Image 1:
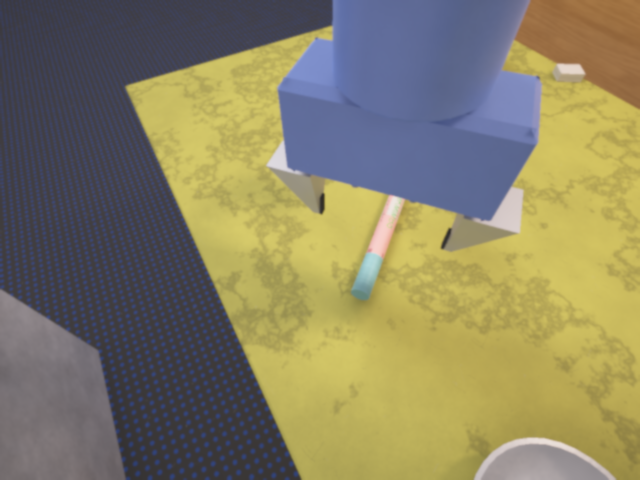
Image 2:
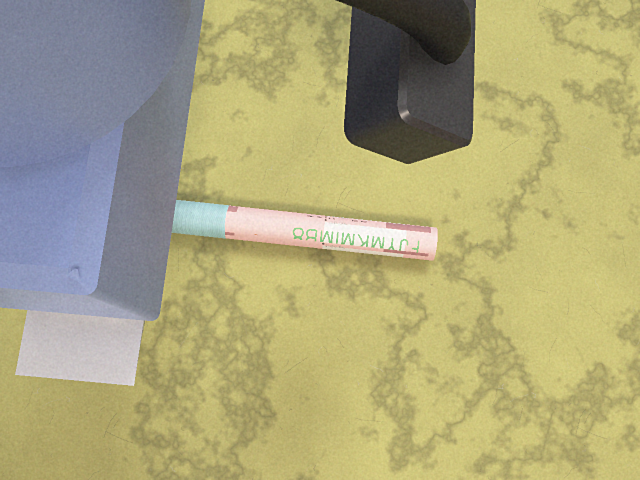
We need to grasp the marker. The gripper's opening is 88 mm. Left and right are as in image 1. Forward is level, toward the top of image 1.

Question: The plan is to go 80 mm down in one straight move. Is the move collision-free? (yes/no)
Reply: no
